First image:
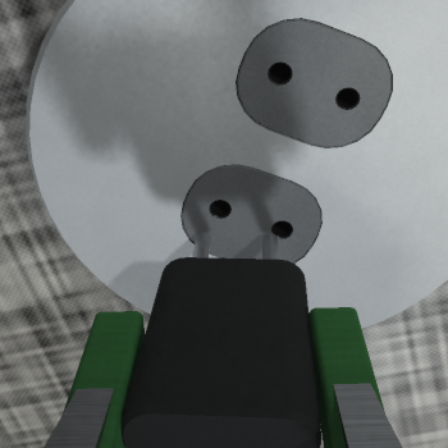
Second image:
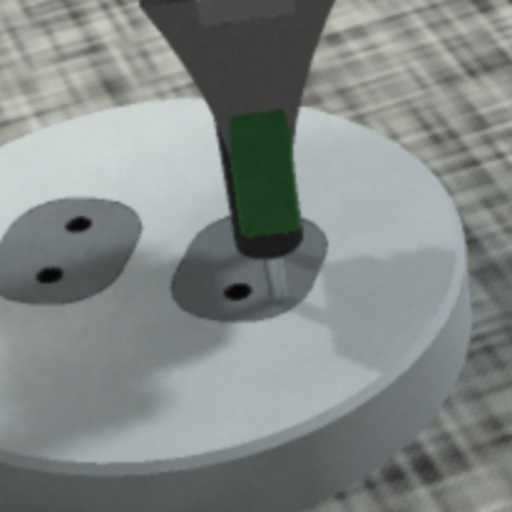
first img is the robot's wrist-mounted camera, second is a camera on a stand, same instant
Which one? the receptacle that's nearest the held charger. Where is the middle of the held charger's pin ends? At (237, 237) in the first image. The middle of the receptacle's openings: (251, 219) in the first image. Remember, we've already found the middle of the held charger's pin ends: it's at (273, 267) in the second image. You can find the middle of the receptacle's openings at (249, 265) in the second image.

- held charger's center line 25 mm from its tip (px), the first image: (231, 306)
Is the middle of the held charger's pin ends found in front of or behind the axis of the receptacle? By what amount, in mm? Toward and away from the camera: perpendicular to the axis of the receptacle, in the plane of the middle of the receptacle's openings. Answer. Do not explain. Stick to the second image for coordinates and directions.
4.1 mm in front
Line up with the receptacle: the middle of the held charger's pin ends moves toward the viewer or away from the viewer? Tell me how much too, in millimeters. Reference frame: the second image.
4.1 mm away
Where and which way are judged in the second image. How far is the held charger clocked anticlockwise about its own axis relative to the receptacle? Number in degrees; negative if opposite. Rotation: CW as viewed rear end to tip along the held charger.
22
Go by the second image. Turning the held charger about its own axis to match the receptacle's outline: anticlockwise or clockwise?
clockwise
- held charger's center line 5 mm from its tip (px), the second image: (270, 249)
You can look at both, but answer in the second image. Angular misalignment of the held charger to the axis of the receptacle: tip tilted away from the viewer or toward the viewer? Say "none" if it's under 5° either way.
none
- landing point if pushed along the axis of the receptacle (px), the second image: (274, 273)
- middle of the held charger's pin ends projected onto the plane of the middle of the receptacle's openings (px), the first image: (237, 234)
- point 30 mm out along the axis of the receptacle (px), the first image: (251, 302)
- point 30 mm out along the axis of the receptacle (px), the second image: (233, 155)
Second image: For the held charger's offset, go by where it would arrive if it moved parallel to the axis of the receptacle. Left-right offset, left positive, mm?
-5.1 mm
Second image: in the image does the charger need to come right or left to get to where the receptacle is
left
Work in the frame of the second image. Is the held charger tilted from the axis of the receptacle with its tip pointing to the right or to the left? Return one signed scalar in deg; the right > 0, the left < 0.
1
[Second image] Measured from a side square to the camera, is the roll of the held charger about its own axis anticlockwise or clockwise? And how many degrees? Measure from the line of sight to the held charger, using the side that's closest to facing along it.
1° anticlockwise
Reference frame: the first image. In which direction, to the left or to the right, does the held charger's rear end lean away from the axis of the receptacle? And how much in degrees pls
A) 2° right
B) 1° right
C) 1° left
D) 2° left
D
